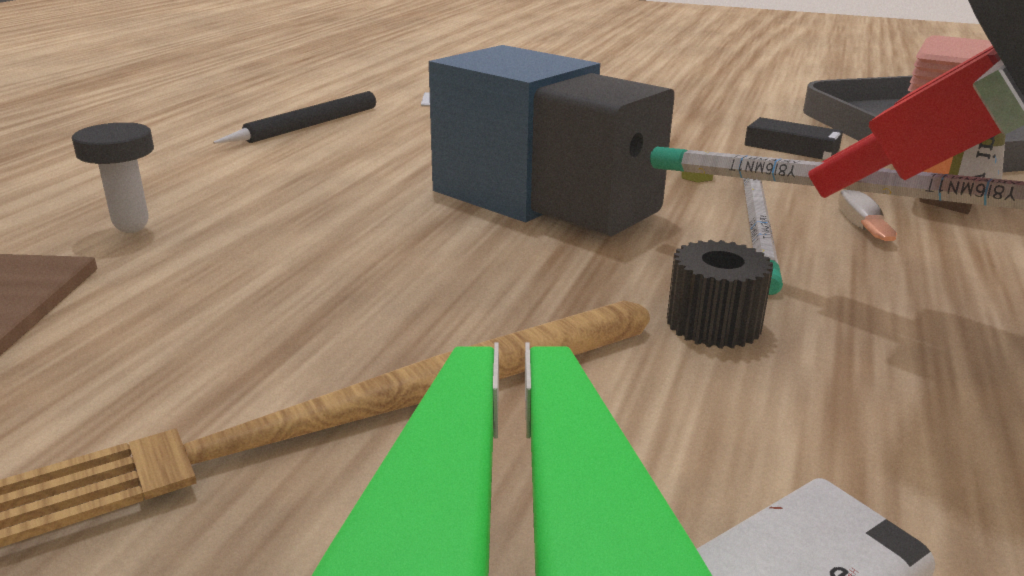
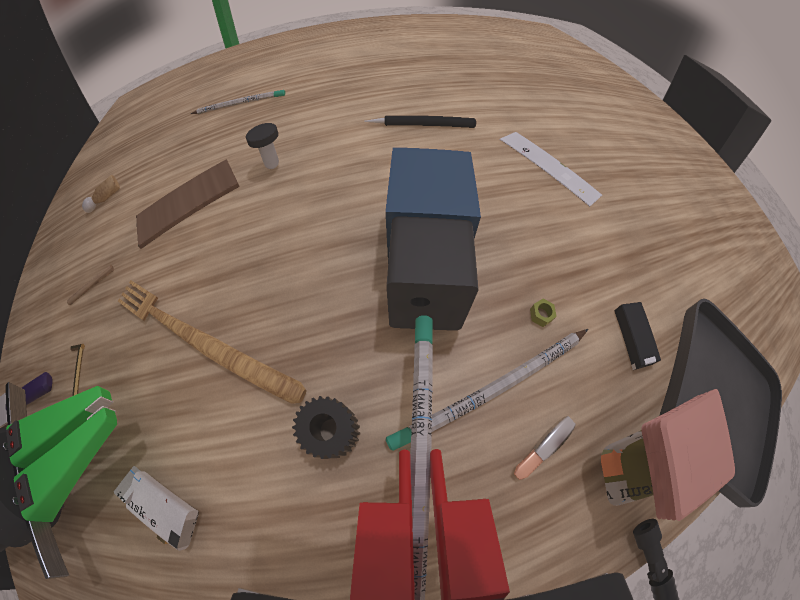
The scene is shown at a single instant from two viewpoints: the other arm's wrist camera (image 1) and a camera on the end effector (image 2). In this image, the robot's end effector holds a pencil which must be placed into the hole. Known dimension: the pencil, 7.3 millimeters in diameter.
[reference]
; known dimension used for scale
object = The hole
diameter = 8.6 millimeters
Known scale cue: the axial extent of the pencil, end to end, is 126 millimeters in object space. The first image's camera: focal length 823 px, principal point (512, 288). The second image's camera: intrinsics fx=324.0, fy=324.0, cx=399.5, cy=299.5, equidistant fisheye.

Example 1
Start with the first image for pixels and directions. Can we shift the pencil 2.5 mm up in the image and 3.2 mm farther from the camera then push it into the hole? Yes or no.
No. That move goes the wrong way. Swing the pencil's rear end 7 degrees down in the image and 3 degrees farther from the camera, pivoting on its leading end. Shift the pencil 2.5 mm up in the image and 3.2 mm closer to the camera. Then push it straight in.
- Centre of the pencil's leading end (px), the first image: (654, 157)
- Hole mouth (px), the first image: (636, 145)
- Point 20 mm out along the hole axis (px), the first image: (688, 157)
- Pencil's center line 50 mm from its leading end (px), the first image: (797, 172)
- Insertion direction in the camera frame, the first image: [-0.76, -0.31, 0.57]
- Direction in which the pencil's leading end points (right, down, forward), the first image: [-0.76, -0.19, 0.63]
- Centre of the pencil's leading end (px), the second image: (424, 318)
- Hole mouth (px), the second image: (420, 302)
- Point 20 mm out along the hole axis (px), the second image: (418, 346)
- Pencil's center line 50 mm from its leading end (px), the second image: (421, 435)
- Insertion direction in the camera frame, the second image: [0.05, -0.89, 0.46]
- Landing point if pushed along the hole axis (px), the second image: (424, 305)
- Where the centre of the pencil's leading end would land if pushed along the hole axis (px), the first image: (638, 153)
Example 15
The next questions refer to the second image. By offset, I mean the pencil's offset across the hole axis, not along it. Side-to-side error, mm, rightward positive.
1.9 mm
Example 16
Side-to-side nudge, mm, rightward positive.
-1.9 mm
